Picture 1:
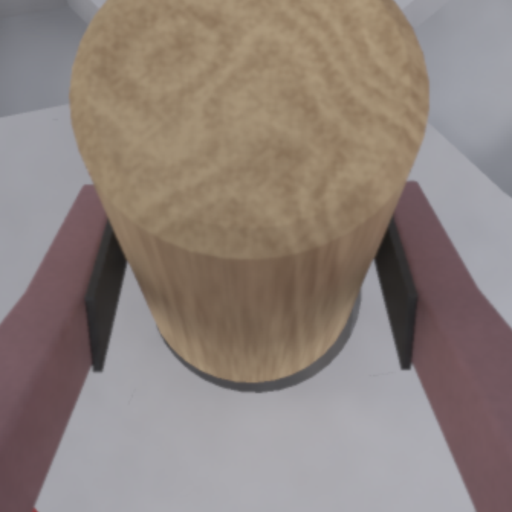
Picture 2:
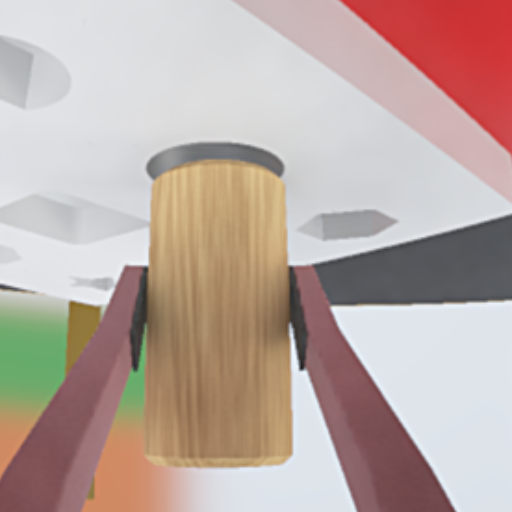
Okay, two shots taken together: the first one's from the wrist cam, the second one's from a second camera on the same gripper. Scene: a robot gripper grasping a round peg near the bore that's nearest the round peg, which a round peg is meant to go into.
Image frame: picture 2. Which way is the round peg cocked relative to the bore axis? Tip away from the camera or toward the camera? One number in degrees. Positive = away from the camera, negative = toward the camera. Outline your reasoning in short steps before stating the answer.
If it were straight, the round peg would be seen about 68° from end-on
It's seen about 68° from end-on
Its tail end leans 68 - 68 = 0°
=> 0
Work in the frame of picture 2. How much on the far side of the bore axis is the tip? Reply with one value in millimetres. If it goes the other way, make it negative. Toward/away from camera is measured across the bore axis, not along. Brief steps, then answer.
Picture 2: tip at [218, 182], bore at [215, 170]
Picture 1: tip at [250, 282], bore at [255, 287]
Let g be the gap along the axis, d the offset away from picture 2's camera, and s the offset to the right in picture 2
s ≈ 0.7 mm
In picture 2 it looks 2.8 mm out along the axis: 0.92 g + 0.38 d = 2.8
In picture 1 it looks 0.7 mm out along the axis: 0.27 g + 0.96 d - 0.02 s = 0.7
Solving: g = 3.1 mm, d = -0.1 mm
=> -0.1
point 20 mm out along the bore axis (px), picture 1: [255, 247]
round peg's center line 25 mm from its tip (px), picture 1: [250, 228]
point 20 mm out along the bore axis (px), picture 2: [215, 252]
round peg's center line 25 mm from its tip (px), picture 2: [218, 286]
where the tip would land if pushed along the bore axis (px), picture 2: [218, 170]
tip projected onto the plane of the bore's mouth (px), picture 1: [250, 287]
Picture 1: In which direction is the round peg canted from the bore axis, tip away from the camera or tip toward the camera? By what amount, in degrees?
0 degrees
